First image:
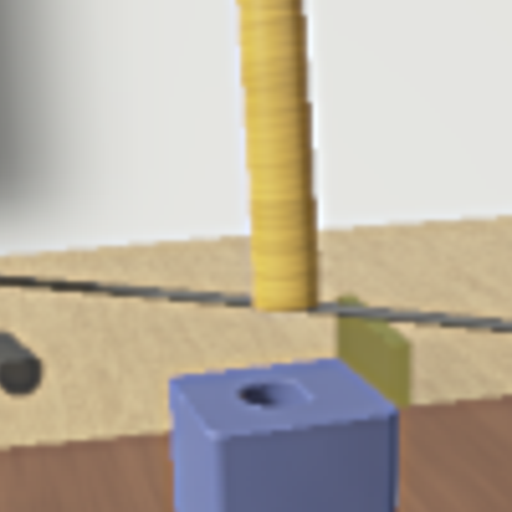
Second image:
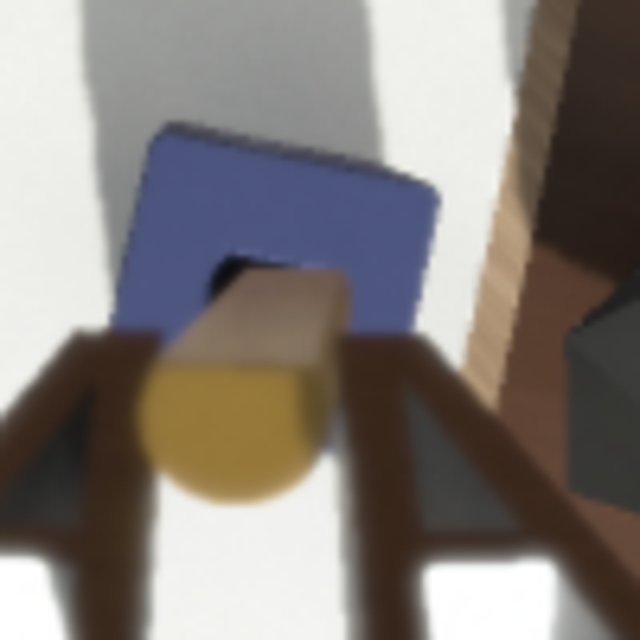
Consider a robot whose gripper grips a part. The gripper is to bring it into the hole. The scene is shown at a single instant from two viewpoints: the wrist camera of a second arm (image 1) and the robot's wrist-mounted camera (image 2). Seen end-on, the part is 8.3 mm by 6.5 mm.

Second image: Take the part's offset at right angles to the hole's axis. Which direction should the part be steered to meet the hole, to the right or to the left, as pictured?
It should be steered to the left.
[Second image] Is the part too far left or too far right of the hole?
right
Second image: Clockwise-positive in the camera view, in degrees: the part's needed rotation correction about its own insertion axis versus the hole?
11°
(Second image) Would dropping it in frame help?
Yes
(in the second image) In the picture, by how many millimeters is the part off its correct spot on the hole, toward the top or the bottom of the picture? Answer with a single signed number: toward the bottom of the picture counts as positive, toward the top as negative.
-0.8 mm
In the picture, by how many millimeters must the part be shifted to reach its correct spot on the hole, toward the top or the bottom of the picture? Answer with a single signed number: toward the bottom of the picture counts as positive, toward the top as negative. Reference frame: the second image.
+0.8 mm
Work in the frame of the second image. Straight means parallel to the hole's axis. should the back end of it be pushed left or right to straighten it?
right
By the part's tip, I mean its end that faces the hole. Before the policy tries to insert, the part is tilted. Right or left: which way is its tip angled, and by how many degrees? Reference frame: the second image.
Right, 5 degrees
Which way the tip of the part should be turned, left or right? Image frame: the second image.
It should be turned to the left.
